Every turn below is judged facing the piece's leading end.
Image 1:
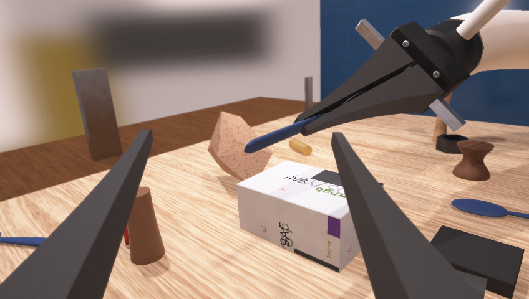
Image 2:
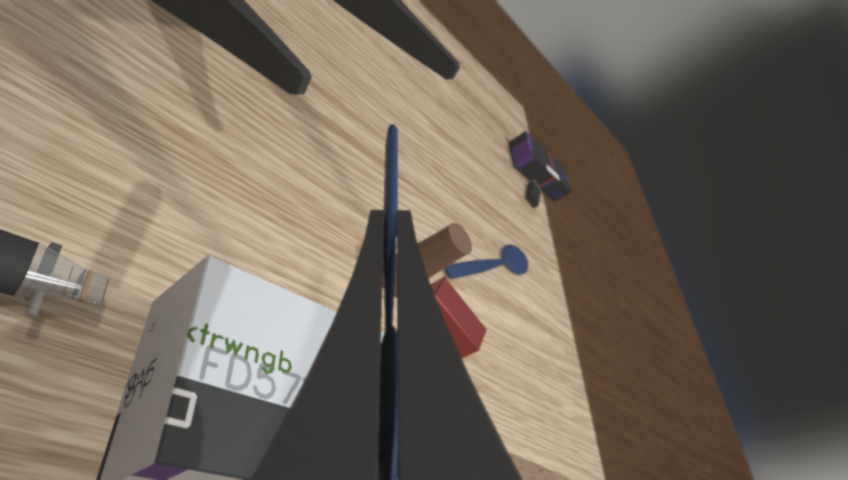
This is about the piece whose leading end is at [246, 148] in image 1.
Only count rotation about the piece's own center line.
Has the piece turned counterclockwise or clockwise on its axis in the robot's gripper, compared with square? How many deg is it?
counterclockwise, 7°
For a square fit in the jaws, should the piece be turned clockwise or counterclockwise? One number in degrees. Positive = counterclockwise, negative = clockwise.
-7
